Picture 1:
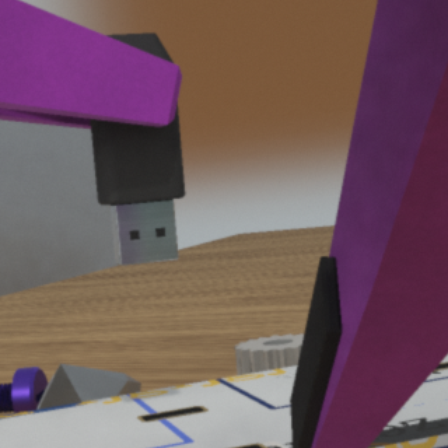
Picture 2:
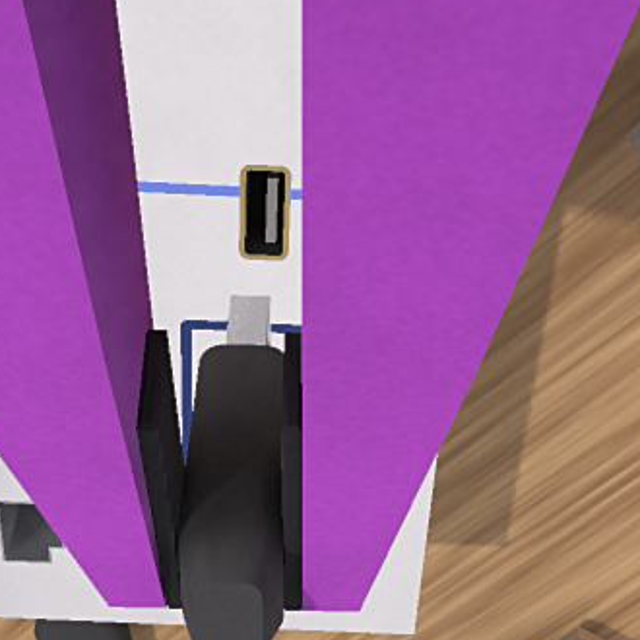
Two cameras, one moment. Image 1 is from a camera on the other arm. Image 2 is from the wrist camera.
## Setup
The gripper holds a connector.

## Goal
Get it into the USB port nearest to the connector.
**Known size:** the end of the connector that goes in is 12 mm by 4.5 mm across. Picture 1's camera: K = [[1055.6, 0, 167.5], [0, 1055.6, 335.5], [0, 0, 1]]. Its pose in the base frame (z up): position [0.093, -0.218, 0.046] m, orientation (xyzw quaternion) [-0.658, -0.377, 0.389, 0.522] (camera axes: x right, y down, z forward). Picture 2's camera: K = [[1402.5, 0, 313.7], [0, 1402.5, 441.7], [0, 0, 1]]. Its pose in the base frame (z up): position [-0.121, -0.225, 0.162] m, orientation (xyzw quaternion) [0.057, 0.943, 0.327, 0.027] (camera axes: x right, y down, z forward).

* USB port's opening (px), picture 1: (172, 413)
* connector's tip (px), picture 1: (147, 262)
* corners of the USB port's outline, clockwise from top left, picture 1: (139, 416), (198, 406), (205, 411), (145, 421)
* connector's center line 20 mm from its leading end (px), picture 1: (138, 160)
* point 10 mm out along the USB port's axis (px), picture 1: (166, 366)
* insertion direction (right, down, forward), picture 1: [0.12, 0.98, 0.15]
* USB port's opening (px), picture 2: (264, 213)
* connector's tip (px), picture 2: (251, 337)
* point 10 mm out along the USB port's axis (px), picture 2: (261, 252)
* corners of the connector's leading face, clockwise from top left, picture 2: (230, 293), (270, 294), (271, 379), (233, 379)
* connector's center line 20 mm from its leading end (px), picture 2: (242, 452)
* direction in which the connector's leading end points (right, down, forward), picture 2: [0.01, -0.65, 0.76]
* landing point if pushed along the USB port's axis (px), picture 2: (262, 203)
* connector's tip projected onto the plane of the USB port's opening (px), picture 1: (165, 415)
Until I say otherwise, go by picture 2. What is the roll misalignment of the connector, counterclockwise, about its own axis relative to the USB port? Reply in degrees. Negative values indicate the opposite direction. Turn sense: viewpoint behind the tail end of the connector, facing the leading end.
+2
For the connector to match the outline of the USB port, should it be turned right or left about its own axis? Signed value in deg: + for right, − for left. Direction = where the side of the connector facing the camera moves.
+2
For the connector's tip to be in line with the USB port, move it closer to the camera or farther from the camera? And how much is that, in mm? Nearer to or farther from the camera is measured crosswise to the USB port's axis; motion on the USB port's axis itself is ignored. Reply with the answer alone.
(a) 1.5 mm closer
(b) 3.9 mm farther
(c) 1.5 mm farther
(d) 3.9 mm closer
c
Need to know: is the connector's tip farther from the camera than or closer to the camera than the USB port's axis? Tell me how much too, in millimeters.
1.5 mm closer
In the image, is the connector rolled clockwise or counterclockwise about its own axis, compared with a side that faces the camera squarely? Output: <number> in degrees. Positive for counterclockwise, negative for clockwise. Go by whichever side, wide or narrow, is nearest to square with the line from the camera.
+5
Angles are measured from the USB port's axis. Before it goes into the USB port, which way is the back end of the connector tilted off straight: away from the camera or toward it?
The back end is tilted 2° away from the camera.
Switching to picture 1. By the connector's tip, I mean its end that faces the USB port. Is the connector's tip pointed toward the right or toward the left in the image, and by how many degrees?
Toward the left, 2°
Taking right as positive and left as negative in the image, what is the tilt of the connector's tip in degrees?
-2°
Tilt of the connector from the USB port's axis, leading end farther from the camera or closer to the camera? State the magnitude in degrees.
0°
